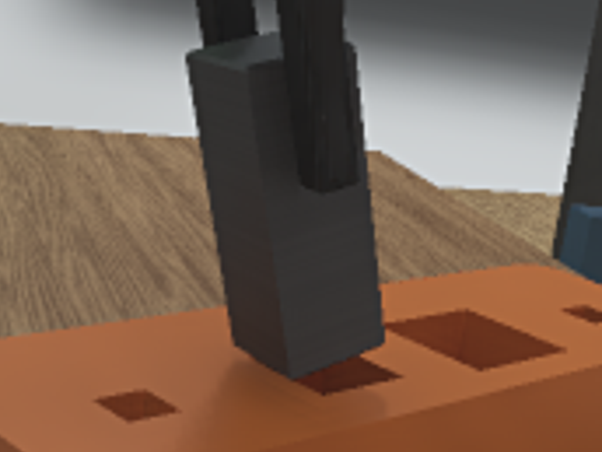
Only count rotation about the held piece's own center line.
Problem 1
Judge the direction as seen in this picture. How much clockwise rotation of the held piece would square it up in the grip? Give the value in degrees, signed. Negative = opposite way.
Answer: 1
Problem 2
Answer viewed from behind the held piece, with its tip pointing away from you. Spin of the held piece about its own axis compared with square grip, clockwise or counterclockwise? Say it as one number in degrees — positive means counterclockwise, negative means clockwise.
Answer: 1
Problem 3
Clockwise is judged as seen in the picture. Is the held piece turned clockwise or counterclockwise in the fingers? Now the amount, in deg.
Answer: 1° counterclockwise
